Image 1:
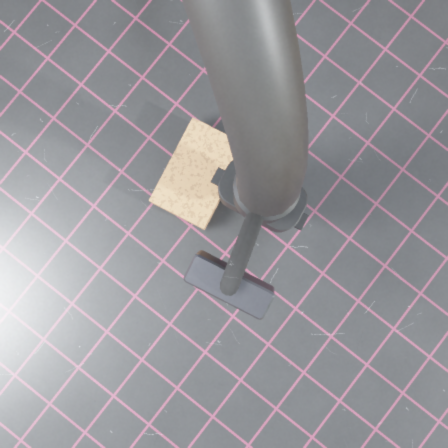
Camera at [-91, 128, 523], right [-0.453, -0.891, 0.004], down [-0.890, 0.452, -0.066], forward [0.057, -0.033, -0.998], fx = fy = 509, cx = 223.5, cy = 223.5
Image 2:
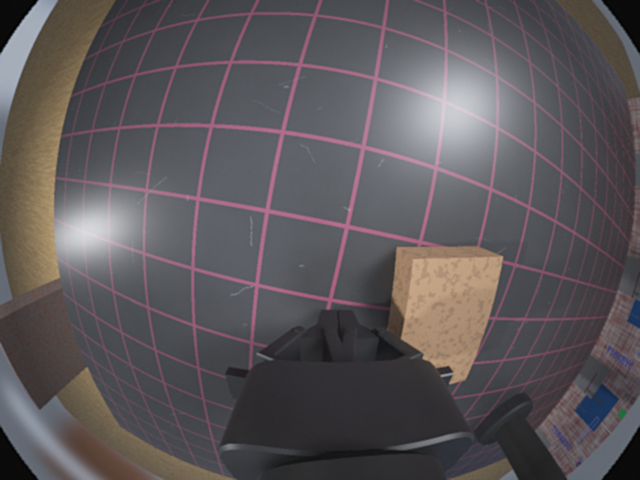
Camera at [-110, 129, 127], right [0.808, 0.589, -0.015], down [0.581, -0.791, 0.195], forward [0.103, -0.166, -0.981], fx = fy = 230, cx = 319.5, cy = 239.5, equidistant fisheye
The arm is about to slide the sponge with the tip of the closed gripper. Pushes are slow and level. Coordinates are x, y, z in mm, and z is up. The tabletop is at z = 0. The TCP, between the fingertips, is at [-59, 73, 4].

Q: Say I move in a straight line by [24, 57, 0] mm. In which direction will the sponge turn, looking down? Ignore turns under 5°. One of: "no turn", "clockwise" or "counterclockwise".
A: clockwise

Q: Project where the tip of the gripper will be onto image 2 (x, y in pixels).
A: [424, 271]

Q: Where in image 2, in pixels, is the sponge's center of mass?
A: [438, 323]

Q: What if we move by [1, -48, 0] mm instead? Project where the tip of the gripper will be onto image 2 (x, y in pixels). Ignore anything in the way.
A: [294, 366]

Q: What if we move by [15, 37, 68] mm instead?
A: [442, 363]

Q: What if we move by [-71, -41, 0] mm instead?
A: [210, 303]
